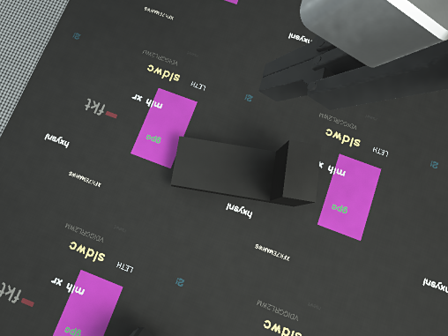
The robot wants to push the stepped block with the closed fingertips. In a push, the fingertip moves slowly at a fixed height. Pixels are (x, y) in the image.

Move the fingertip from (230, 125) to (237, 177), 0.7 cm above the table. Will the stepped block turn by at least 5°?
Yes.
